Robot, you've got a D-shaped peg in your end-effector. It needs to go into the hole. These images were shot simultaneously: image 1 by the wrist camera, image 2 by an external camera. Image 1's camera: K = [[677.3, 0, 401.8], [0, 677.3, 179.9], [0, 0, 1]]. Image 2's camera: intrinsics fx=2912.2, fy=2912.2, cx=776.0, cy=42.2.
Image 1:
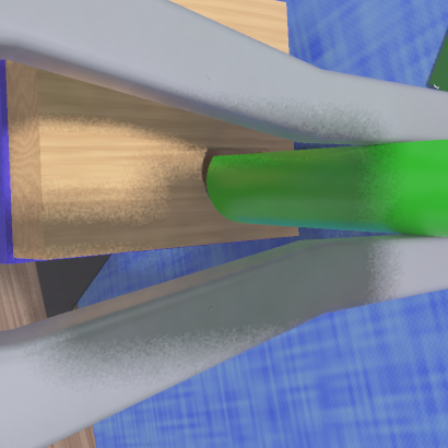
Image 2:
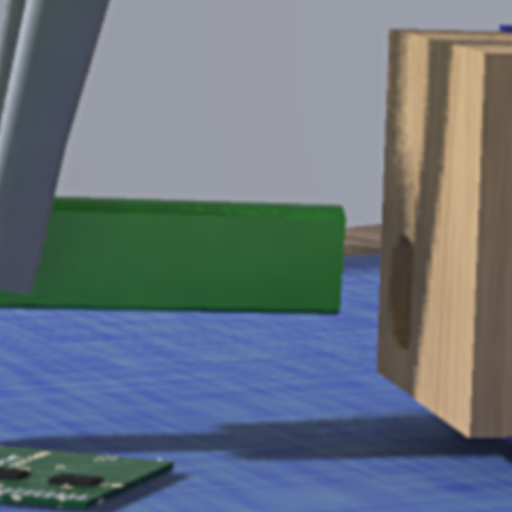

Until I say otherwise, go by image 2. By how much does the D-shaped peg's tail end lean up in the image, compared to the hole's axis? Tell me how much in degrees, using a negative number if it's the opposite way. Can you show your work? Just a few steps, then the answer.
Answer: Tip at [337, 259]
50 mm back along its center line: [77, 253]
If it were straight, that would be at [79, 261]
The difference has a component of 7.9 px up in the image
At about 5.26 px/mm, that's 7.9 / 5.26 = 1.5 mm
Its tail end leans asin(1.5 / 50) = 2° that way, so its tip points down in the image
=> +2
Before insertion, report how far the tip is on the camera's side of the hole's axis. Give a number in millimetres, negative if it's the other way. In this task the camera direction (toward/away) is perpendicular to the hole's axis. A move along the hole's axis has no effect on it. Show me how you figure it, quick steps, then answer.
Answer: Image 2: tip at [337, 259], hole at [402, 293]
Image 1: tip at [245, 181], hole at [240, 173]
Let g be the gap along the axis, d the offset away from image 2's camera, and s the offset downward in image 2
s ≈ -6.7 mm
In image 2 it looks 12.6 mm out along the axis: 0.97 g + 0.25 d = 12.6
In image 1 it looks 2.2 mm across the axis (down is positive): 1.0 d - 0.04 s = 2.2
Solving: g = 12.5 mm, d = 1.9 mm
=> -1.9
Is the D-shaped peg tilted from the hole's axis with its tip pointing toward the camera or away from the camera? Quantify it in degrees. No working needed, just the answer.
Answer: toward, 3°
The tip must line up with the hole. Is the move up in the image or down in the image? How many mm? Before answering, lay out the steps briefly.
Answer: Tip at [337, 259], hole at [402, 293]
Gap along the axis ≈ 12.6 mm
Pushed straight in, it lands at [400, 259]
Its miss has a component of 33.9 px up in the image
Scale that way ≈ 5.07 px/mm
Offset = 33.9 / 5.07 = 6.7 mm
=> down, 6.7 mm
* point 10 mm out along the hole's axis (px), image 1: [260, 170]
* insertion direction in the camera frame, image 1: [-0.71, 0.06, 0.71]
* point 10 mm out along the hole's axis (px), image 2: [352, 293]
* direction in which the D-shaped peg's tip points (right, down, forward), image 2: [0.95, 0.05, 0.32]
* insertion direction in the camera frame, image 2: [0.93, 0.02, 0.37]
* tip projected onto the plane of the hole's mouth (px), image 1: [220, 184]
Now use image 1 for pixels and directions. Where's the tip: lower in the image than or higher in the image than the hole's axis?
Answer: lower
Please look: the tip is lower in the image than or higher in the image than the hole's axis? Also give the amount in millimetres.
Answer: lower, 2.3 mm
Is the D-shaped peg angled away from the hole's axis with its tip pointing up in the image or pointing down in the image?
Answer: up
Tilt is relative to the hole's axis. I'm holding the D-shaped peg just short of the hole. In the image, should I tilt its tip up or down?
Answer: Down
